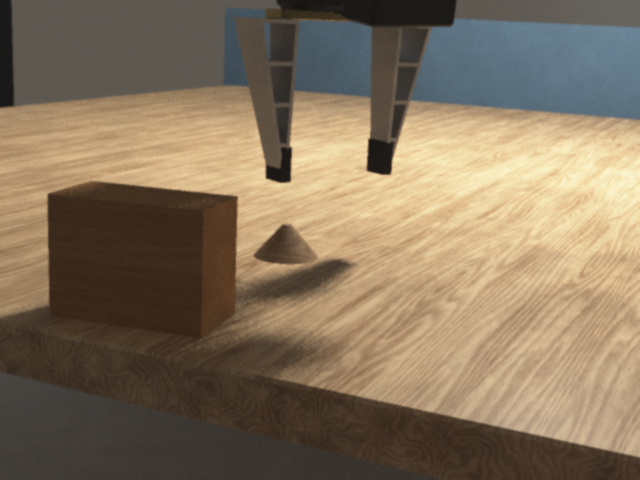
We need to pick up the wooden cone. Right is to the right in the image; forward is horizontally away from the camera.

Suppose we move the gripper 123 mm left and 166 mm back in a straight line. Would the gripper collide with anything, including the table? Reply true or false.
true
